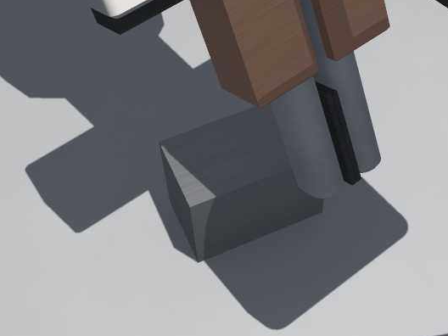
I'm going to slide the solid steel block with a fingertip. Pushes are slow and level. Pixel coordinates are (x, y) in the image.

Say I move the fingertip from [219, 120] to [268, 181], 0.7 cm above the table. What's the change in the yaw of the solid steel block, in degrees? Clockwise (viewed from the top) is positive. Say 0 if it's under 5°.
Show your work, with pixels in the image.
In the image, it goes mostly down.
The center of mass is at [244, 178]. Projected to the push's height, it's at [245, 198].
The push's line passes right of the center of mass.
Pushing down, right of the center of mass, turns it clockwise.
Answer: 16
